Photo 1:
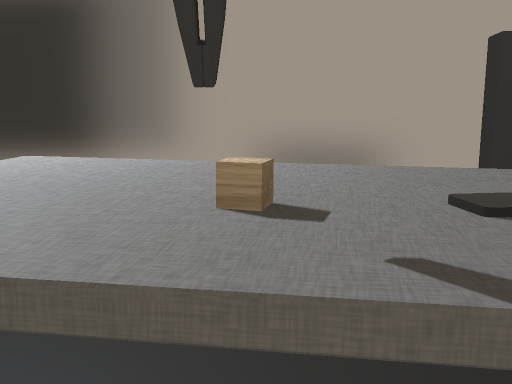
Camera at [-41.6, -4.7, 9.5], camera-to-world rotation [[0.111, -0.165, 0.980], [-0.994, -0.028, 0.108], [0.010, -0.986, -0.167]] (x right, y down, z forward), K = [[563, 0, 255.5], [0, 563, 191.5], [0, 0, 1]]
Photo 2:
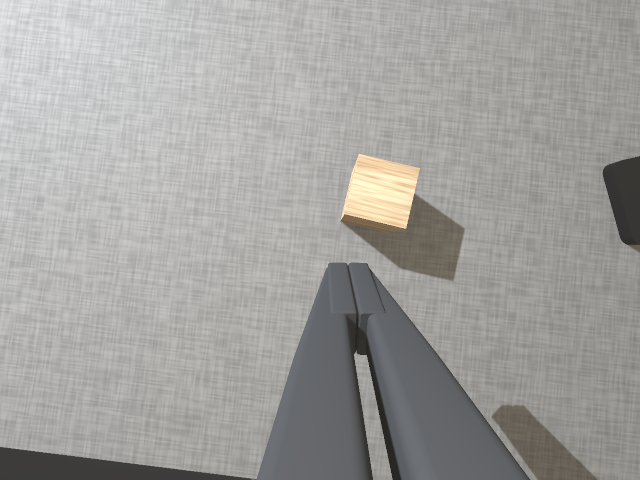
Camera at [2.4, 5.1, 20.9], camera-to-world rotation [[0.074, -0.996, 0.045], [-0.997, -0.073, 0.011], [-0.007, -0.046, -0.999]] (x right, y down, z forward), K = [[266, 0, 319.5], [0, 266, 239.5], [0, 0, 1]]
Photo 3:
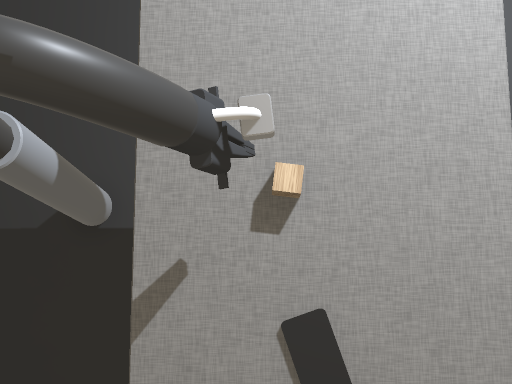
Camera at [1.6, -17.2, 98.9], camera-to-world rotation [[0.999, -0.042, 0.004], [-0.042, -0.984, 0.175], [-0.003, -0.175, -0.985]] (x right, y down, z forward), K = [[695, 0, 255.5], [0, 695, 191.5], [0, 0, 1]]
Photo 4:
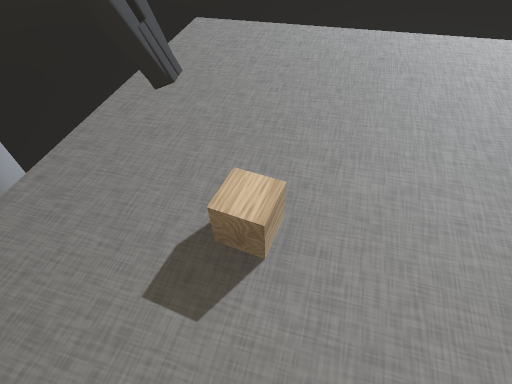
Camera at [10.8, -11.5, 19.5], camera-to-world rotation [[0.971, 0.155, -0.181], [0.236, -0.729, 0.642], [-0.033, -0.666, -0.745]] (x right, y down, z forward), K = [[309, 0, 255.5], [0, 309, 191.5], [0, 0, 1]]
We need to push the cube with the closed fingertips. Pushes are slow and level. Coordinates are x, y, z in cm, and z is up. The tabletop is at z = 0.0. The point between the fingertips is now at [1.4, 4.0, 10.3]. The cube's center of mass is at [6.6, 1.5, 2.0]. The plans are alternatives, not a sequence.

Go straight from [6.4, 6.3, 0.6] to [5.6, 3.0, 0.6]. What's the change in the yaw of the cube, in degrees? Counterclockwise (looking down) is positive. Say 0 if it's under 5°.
36

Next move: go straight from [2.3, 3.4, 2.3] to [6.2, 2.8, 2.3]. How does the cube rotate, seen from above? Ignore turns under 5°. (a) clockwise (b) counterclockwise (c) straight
a

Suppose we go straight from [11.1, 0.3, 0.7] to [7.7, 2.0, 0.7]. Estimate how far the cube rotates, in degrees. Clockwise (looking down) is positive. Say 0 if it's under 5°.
-13

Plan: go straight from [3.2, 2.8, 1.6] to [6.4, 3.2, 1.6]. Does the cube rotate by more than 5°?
Yes.

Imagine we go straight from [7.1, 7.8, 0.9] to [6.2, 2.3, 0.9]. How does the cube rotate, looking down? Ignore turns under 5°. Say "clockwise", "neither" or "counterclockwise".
counterclockwise

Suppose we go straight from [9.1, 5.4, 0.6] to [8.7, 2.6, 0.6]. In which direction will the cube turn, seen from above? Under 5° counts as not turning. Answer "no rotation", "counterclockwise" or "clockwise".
clockwise

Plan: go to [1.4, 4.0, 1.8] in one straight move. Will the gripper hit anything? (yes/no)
no
